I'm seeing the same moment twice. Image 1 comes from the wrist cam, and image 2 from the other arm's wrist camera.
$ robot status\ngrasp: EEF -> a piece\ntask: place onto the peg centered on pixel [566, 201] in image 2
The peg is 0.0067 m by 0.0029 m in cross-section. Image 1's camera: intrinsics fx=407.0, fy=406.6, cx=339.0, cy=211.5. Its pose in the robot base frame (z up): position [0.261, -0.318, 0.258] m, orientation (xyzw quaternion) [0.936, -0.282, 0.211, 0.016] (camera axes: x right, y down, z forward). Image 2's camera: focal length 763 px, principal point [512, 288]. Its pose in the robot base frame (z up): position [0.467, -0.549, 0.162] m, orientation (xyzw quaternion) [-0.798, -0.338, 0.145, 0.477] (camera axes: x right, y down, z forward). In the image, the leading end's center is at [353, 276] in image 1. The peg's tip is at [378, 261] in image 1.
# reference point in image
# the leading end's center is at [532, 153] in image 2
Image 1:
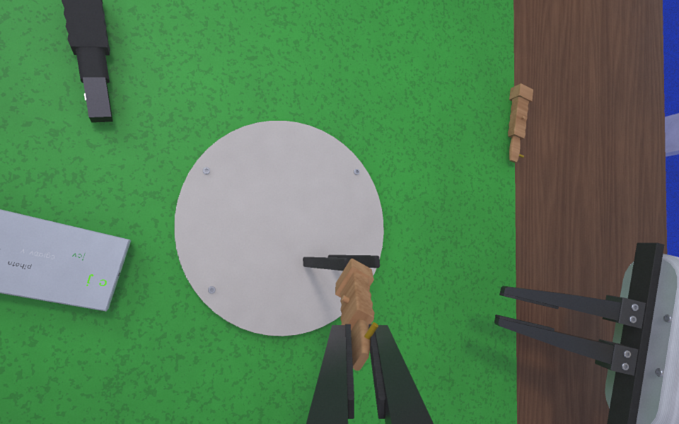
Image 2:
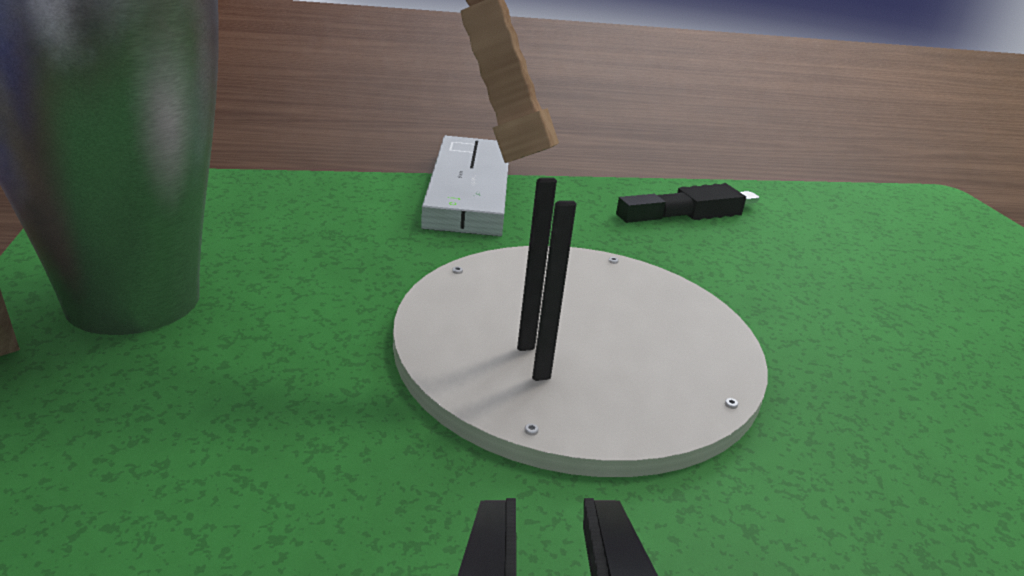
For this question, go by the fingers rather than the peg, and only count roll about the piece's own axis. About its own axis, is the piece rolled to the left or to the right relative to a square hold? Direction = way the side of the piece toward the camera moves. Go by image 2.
Left
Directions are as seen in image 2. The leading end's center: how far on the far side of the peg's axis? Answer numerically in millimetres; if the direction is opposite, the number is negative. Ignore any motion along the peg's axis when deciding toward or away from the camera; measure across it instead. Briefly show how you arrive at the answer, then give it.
Image 2: leading end at [532, 153], peg at [566, 201]
Image 1: leading end at [353, 276], peg at [378, 261]
Let g be the gap along the axis, d the offset away from image 2's camera, and s the offset to the right in image 2
s ≈ -11.9 mm
In image 2 it looks 13.1 mm out along the axis: 0.92 g + 0.4 d + 0.01 s = 13.1
In image 1 it looks -11.4 mm out along the axis: 0.49 g - 0.84 d + 0.22 s = -11.4
Solving: g = 7.8 mm, d = 15.0 mm
=> 15.0
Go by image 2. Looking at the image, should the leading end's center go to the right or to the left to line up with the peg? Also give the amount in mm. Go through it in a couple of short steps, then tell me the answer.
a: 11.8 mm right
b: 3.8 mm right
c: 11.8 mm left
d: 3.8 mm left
Leading end at [532, 153], peg at [566, 201]
Gap along the axis ≈ 8.0 mm
Pushed straight on, it lands at [529, 177]
Its miss has a component of 39.1 px to the left
Scale that way ≈ 3.3 px/mm
Offset = 39.1 / 3.3 = 11.8 mm
=> a
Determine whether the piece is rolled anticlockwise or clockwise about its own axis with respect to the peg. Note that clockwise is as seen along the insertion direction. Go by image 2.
Clockwise
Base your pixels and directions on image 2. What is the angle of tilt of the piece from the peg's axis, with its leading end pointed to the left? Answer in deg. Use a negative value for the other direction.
-26
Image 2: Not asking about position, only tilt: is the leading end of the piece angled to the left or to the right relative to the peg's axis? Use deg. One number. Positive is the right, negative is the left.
26
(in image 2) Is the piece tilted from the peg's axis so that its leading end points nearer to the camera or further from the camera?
Nearer
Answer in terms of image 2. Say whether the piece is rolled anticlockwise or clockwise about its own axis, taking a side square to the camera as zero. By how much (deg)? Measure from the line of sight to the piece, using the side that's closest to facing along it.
Clockwise, 15 deg
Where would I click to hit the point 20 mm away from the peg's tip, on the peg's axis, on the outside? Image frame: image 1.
[398, 262]
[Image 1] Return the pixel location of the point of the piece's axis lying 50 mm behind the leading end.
[358, 331]
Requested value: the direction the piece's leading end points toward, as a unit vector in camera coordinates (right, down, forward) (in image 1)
[0.00, -0.24, 0.97]
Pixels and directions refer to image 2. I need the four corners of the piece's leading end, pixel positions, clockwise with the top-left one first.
[504, 163], [514, 158], [559, 143], [551, 147]
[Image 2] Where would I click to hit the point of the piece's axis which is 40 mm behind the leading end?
[488, 24]
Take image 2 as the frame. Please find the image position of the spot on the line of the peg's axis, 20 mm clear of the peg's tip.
[575, 136]
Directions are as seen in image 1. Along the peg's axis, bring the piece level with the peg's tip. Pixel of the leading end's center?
[346, 275]
